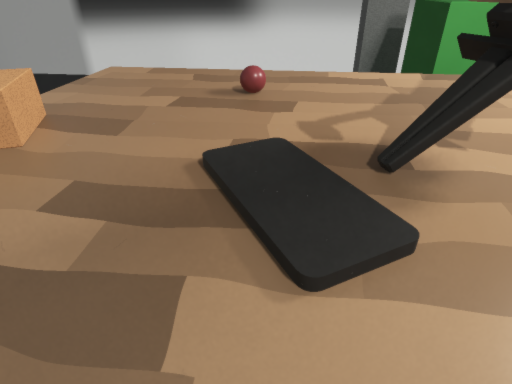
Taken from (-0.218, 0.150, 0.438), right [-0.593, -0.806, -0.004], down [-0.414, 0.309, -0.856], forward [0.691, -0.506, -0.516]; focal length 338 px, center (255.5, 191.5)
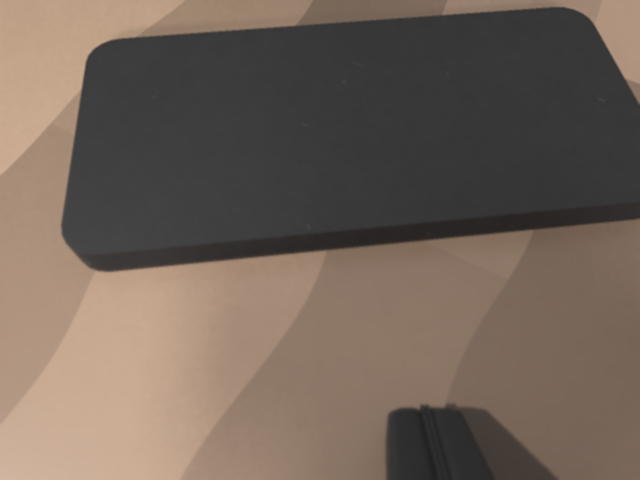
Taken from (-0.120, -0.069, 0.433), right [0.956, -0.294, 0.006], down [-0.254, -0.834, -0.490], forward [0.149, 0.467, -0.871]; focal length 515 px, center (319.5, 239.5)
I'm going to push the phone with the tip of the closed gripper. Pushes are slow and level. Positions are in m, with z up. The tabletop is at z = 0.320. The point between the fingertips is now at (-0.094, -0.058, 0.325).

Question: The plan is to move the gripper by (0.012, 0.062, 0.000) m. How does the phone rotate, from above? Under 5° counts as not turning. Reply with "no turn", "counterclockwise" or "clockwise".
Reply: no turn

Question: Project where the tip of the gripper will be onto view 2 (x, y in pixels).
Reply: (373, 171)

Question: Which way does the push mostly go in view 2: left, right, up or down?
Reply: up

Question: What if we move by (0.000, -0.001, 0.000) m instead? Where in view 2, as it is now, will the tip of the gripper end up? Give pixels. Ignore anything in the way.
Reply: (425, 430)
